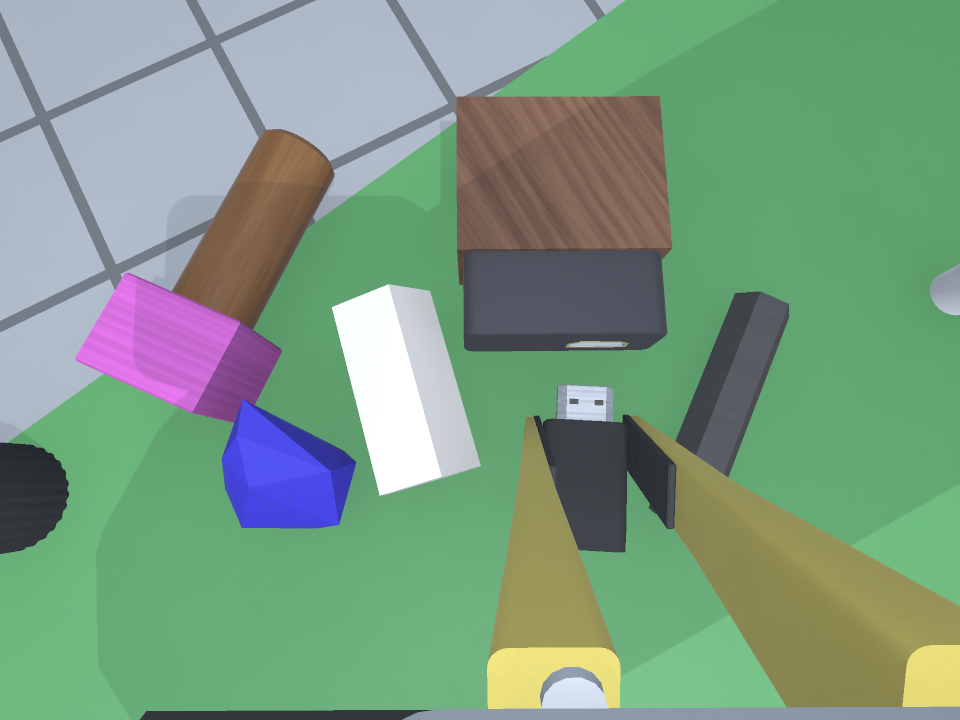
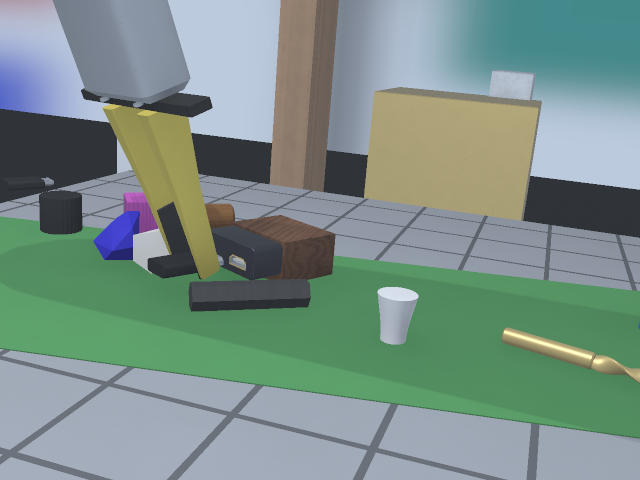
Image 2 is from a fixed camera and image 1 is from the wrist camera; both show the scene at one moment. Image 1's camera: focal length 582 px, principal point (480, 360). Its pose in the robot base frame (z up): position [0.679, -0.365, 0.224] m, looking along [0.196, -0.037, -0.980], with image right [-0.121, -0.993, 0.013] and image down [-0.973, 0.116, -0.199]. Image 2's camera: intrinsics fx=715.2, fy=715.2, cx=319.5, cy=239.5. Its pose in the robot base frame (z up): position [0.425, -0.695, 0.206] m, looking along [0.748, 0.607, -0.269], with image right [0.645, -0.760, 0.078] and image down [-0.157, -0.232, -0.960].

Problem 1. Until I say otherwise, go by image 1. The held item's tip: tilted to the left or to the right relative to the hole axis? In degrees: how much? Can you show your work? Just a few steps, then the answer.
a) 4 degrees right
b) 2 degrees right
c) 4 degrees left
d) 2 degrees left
Tip at (585, 386)
30 mm back along its center line: (582, 507)
If it were straight, that would be at (591, 507)
The difference has a component of 8.5 px to the left
At about 4.14 px/mm, that's 8.5 / 4.14 = 2.1 mm
Its back end leans asin(2.1 / 30) = 4° that way, so its tip points to the right
Final answer: a

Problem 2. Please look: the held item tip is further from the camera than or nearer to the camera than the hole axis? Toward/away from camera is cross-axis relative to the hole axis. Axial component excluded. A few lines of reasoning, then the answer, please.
Image 1: tip at (585, 386), hole at (597, 344)
Image 2: tip at (217, 258), hole at (237, 261)
Let g be the gap along the axis, d the offset away from image 1's camera, and s the offset to the right in image 1
s ≈ -3.6 mm
In image 1 it looks 10.5 mm out along the axis: 0.98 g + 0.22 d = 10.5
In image 2 it looks -4.3 mm across the axis (down is positive): 0.98 d + 0.18 s = -4.3
Solving: g = 11.6 mm, d = -3.7 mm
Final answer: Nearer
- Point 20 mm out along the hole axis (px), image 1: (601, 420)
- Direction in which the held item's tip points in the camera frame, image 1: [0.06, -0.98, 0.19]
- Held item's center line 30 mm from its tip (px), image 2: (171, 265)
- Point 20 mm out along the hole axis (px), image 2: (209, 267)
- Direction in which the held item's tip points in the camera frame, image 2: [0.77, -0.12, 0.63]
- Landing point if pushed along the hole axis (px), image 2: (233, 255)
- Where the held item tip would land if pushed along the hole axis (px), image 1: (583, 342)
